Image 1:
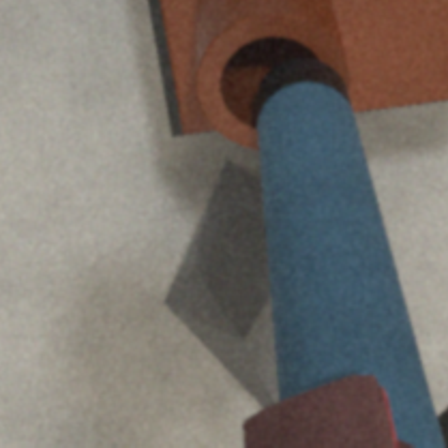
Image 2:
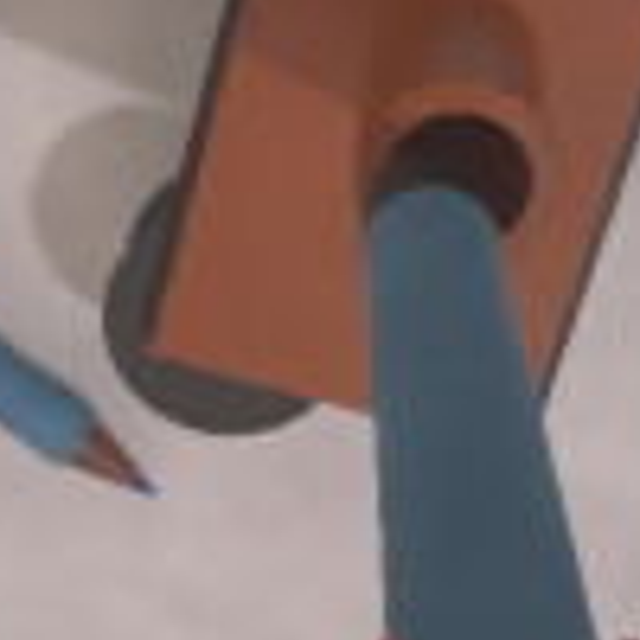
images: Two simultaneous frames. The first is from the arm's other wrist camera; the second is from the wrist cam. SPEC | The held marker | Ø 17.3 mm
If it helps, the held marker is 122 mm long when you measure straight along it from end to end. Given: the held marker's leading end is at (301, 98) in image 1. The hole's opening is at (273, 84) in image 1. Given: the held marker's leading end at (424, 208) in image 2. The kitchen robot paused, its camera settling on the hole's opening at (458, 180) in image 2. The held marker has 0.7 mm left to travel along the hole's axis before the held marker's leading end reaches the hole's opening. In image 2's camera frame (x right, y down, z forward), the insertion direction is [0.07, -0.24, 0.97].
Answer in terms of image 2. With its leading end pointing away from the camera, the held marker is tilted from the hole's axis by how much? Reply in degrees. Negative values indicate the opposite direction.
-1

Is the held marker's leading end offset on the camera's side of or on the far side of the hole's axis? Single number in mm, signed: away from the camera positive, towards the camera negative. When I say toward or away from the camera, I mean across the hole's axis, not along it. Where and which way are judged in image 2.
3.7

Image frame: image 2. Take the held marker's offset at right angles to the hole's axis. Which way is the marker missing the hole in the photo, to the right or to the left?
It's missing it to the left.

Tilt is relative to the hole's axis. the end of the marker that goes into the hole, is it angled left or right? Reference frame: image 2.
left
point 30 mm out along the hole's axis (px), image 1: (283, 173)
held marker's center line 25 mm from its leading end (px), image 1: (312, 163)
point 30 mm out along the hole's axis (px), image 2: (463, 283)
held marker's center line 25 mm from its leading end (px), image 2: (438, 299)
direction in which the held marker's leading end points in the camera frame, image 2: [0.00, -0.26, 0.97]
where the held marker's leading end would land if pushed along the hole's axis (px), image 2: (424, 206)
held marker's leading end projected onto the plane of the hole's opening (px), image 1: (301, 97)

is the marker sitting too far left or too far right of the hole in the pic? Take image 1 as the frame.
too far right

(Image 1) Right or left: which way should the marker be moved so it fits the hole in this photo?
left
